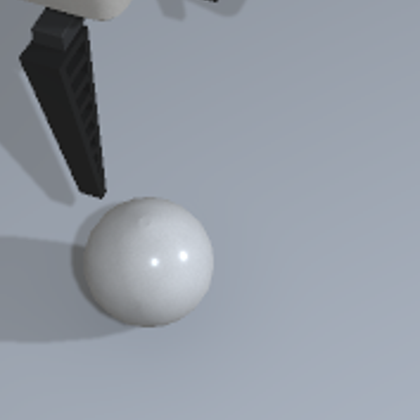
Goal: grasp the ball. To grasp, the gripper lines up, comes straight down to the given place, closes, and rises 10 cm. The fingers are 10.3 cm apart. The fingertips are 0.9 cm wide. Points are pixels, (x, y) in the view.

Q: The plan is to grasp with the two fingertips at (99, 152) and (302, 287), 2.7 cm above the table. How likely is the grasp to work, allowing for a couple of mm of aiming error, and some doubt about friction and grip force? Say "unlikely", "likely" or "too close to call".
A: unlikely
